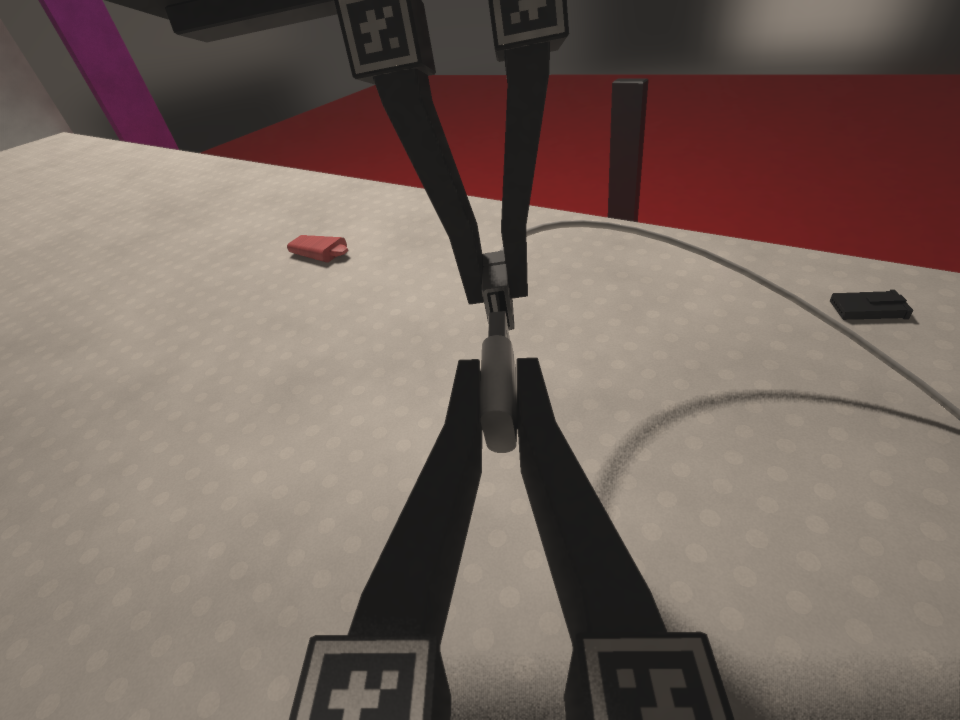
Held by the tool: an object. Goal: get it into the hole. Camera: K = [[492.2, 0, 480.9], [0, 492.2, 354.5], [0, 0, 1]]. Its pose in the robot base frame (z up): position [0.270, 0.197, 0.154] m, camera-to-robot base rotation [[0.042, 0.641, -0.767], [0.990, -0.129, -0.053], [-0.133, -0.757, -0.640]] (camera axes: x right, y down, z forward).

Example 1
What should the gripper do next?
Tilt the object's tail end 6 deg to the near side, pivoting on its tip. Shift the object 2.1 mm to the near side. Then slide it straight in.
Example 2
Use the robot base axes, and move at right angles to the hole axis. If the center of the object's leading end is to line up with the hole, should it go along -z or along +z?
+z
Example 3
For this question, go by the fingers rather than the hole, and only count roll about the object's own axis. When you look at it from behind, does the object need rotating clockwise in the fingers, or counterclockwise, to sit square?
clockwise
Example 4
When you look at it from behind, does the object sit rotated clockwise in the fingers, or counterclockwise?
counterclockwise
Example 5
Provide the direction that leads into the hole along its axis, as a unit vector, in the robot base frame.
[-1.00, 0.05, -0.05]
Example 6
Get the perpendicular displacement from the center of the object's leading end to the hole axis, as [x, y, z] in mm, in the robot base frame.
[-0.1, -0.1, 2.1]
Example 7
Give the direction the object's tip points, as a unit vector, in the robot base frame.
[-0.99, 0.08, 0.06]
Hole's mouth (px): [498, 310]
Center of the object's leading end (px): [499, 328]
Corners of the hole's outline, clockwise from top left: [486, 292], [503, 290], [510, 327], [493, 329]
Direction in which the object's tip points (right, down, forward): [0.03, -0.69, 0.72]
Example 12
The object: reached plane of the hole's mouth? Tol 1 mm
No
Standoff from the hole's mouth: 5.8 mm
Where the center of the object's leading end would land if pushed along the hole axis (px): [499, 316]
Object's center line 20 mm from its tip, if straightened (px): [501, 374]
